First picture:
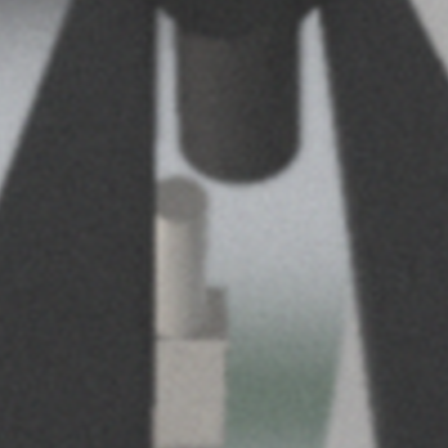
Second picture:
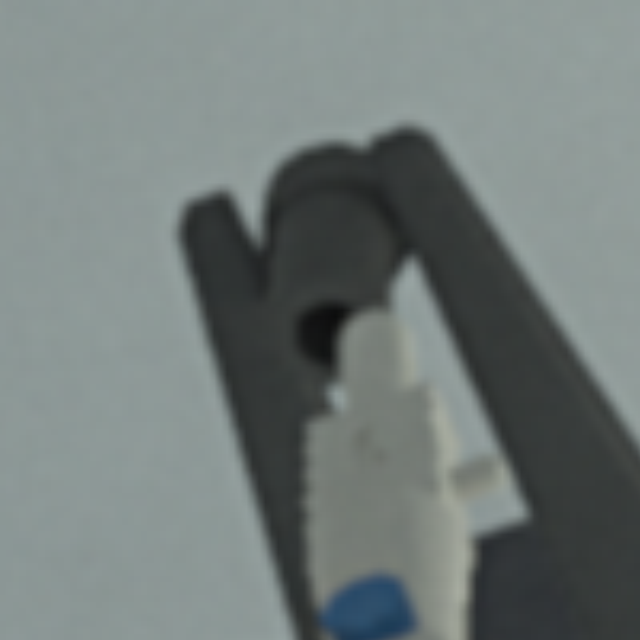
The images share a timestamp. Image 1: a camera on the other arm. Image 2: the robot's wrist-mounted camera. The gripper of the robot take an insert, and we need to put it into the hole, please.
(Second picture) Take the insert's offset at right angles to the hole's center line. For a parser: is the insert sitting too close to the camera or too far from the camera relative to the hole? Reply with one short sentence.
It is too close to the camera.
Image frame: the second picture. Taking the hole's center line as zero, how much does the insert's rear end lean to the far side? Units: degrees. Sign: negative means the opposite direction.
-3
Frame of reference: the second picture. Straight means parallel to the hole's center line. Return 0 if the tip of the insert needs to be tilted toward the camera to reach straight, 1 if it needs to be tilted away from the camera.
0
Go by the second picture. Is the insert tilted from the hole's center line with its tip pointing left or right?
left
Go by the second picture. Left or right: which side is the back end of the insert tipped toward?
Right
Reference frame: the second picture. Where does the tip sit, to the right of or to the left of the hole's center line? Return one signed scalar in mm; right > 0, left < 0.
4
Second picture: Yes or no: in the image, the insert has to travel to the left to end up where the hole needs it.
Yes
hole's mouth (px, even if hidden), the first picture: [239, 141]
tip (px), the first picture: [178, 198]
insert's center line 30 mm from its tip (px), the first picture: [171, 414]
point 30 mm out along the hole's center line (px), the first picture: [242, 383]
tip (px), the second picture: [378, 341]
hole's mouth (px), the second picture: [330, 334]
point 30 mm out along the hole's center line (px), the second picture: [321, 539]
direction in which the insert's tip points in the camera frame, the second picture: [-0.03, -0.38, 0.92]
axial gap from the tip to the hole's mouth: 9 mm
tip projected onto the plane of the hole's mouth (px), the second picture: [378, 285]
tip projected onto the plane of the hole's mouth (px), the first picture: [175, 117]
